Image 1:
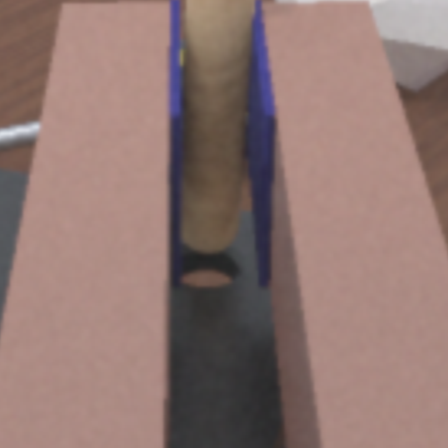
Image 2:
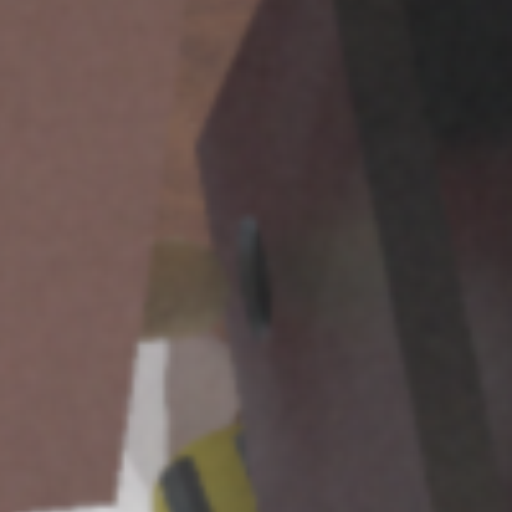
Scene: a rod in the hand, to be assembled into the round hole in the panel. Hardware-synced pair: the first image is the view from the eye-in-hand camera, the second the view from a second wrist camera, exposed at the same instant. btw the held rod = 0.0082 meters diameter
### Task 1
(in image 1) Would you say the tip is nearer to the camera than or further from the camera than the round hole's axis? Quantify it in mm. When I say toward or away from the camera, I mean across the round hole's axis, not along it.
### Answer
0.7 mm further

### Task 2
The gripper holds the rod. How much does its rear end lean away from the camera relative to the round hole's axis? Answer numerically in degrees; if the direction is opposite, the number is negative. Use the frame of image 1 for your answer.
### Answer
-0.9

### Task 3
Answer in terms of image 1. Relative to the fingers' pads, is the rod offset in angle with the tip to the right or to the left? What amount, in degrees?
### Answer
2.4° left

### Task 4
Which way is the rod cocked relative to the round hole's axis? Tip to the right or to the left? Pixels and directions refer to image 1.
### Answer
Left

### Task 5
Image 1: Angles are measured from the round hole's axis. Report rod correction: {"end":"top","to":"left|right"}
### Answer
{"end":"top","to":"left"}
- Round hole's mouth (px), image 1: (206, 262)
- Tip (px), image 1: (206, 246)
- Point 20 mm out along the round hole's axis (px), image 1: (206, 131)
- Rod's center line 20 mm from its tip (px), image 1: (214, 115)
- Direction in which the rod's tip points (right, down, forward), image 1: [-0.03, 0.86, 0.51]
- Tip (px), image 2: (227, 286)
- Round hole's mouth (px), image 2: (253, 279)
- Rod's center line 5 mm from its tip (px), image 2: (166, 290)
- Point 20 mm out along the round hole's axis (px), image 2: (9, 307)
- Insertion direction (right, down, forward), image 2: [0.99, -0.11, 0.08]
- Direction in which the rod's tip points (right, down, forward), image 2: [1.00, -0.07, 0.07]
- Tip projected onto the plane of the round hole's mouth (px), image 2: (252, 283)
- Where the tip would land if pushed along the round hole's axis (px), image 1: (206, 259)
